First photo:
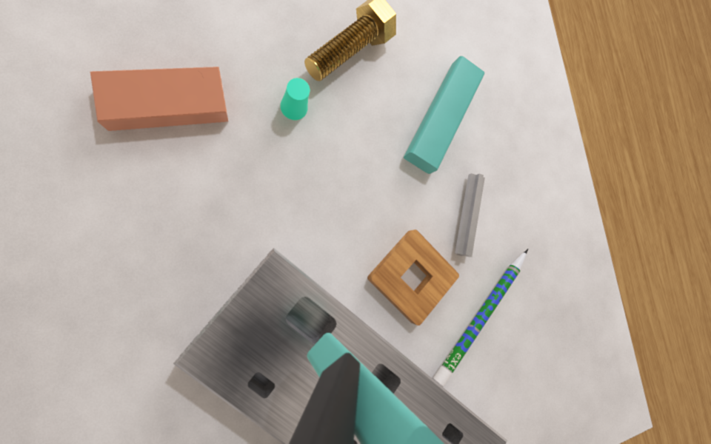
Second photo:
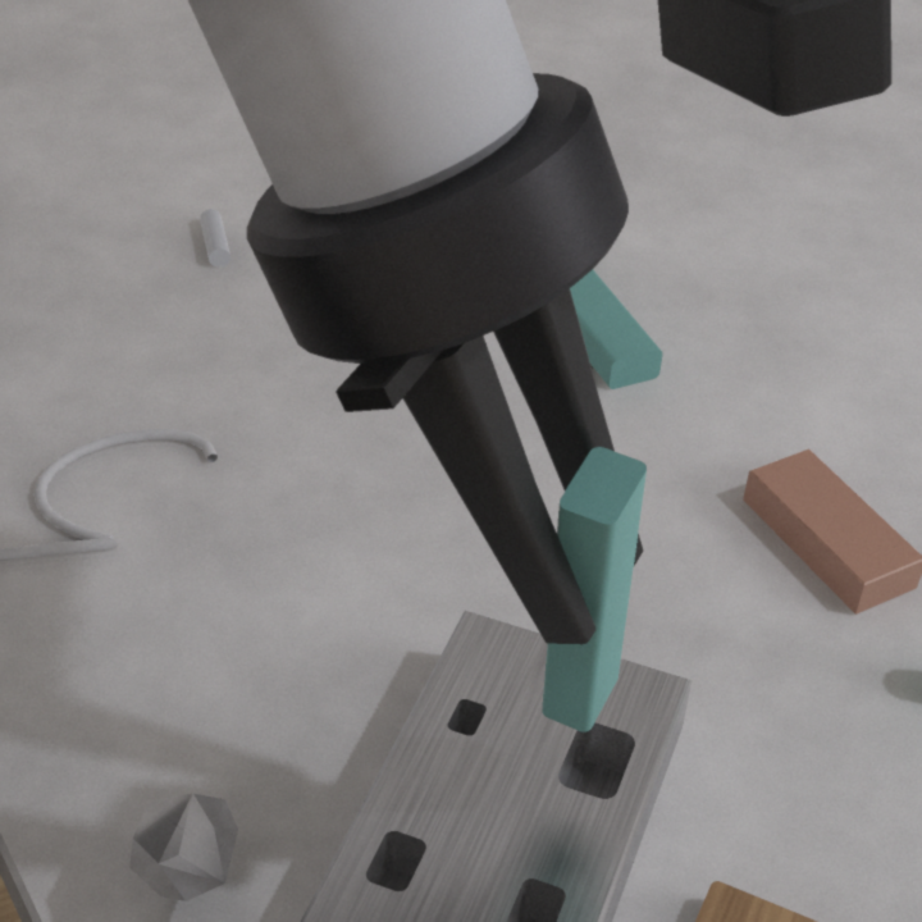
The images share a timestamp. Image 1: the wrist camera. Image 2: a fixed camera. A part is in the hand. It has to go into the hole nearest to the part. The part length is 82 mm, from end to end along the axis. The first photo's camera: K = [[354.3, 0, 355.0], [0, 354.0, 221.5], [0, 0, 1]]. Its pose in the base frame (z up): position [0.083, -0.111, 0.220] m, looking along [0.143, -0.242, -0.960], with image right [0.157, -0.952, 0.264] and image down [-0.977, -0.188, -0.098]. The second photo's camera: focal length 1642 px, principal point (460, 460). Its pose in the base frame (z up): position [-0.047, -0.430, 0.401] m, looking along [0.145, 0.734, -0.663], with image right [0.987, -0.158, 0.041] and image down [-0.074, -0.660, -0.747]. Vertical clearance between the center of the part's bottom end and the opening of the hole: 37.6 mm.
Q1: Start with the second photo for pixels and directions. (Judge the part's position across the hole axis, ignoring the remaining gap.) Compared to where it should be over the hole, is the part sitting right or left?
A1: left

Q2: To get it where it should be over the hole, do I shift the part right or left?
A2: right

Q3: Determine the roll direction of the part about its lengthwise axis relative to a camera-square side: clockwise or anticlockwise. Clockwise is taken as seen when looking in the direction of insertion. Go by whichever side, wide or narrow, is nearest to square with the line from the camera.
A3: clockwise

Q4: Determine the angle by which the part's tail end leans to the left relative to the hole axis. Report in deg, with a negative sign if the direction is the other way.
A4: 1

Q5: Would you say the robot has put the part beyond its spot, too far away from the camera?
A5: No

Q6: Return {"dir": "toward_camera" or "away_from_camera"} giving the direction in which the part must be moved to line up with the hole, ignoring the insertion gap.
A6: {"dir": "away_from_camera"}

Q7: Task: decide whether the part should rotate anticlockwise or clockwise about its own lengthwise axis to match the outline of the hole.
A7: anticlockwise

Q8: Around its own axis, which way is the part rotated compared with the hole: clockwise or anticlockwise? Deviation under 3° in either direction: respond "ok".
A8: clockwise

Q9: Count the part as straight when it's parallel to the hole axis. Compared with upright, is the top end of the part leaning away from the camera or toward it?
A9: toward
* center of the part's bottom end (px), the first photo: (333, 360)
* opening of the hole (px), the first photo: (311, 321)
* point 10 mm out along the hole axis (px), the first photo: (314, 324)
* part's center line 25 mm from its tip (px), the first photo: (351, 381)
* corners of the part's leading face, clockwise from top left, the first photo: (327, 330), (361, 363), (339, 389), (304, 355)
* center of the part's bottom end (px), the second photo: (580, 693)
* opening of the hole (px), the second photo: (597, 759)
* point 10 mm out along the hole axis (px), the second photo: (600, 737)
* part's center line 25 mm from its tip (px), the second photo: (586, 636)
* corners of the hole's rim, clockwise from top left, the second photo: (581, 718), (638, 736), (613, 802), (554, 783)
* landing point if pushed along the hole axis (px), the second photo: (568, 779)
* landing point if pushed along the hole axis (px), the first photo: (319, 340)
